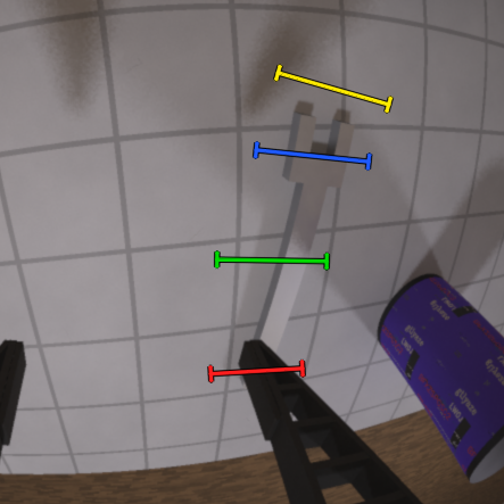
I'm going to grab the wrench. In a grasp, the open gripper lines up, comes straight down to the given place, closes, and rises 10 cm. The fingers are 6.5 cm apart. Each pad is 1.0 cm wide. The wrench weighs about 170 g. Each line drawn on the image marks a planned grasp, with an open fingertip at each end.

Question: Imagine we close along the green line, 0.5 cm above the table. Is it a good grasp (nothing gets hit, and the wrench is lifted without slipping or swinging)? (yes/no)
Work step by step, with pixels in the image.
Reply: Open fingertips: (217, 259) and (326, 261)
Way in: clear.
The fingers overlap it by 0.4 cm from their tips.
Width at the pads: 1.3 cm
Once gripped, the pads press on it head-on.
Weight: about 170 g
Center of mass: (292, 260), 0.1 cm horizontally from the middle of where it's gripped
The pads can hold that.
Answer: yes
